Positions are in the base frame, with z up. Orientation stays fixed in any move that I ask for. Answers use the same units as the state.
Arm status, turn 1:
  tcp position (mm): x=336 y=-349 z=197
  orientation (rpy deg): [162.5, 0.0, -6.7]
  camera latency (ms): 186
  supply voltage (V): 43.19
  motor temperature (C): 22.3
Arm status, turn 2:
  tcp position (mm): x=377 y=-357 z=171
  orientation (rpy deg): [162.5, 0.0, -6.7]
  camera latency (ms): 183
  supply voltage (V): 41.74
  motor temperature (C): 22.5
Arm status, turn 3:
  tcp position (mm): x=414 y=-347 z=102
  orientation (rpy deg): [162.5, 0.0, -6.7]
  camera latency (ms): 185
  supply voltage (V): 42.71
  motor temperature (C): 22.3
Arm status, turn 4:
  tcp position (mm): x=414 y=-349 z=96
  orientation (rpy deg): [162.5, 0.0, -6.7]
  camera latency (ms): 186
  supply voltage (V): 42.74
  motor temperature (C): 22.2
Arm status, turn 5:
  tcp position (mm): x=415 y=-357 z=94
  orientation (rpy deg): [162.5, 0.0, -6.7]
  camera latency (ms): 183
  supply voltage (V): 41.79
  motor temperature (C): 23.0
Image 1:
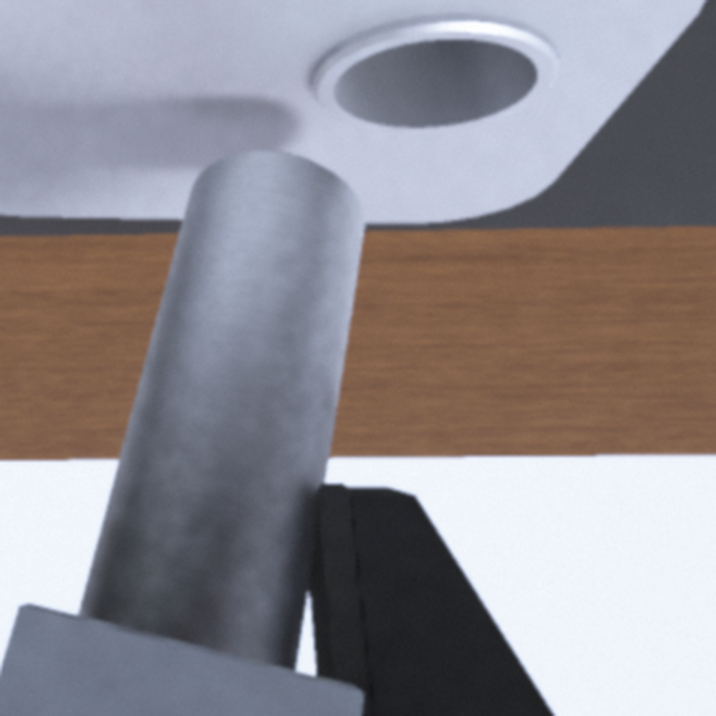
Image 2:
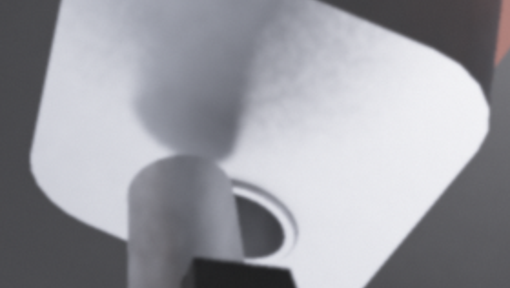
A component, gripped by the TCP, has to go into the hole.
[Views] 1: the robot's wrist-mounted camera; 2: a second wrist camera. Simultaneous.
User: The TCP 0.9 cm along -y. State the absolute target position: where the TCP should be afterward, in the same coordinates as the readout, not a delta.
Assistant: x=415 y=-366 z=94
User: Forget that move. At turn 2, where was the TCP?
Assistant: x=377 y=-357 z=171
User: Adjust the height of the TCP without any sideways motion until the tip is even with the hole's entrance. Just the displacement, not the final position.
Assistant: x=0 y=0 z=-5
